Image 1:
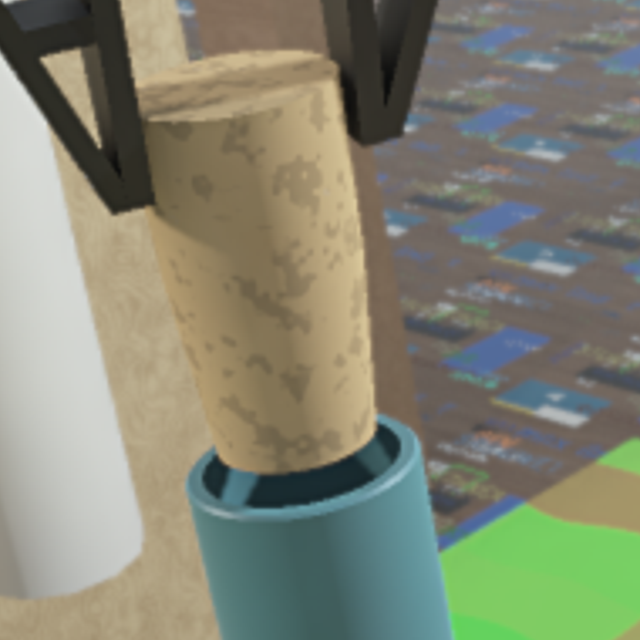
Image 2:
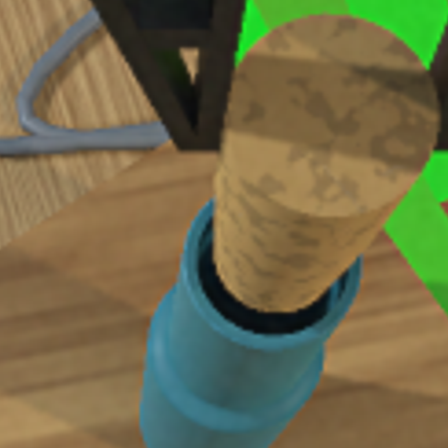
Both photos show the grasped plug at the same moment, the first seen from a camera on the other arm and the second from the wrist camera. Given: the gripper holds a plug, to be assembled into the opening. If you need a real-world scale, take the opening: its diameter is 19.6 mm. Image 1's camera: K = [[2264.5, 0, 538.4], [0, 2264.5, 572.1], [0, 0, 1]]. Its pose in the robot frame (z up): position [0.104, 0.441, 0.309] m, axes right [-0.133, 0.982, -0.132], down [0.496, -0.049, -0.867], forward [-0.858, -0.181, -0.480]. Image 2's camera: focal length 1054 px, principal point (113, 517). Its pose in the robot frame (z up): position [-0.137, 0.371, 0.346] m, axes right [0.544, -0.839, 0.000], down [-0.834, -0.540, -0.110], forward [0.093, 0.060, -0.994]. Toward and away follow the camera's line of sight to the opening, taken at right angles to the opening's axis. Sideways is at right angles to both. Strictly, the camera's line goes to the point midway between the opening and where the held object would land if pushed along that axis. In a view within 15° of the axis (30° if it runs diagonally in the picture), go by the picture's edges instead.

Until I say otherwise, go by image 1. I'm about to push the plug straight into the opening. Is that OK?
Yes. It's lined up and straight, so push it straight in.
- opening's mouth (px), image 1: (301, 460)
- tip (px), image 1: (296, 436)
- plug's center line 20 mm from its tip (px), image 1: (258, 241)
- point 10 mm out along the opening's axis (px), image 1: (282, 366)
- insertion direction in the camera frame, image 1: [0.13, 0.87, 0.48]
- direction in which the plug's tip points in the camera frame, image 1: [0.12, 0.87, 0.48]
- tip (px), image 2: (276, 252)
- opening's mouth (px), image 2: (272, 261)
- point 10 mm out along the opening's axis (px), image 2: (285, 231)
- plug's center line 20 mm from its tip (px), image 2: (304, 183)
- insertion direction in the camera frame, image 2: [0.00, 0.11, 0.99]
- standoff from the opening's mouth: 2.7 mm
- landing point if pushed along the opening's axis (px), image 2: (273, 260)
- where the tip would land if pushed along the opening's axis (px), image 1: (301, 461)
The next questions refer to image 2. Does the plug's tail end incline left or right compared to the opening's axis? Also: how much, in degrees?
1 degree left
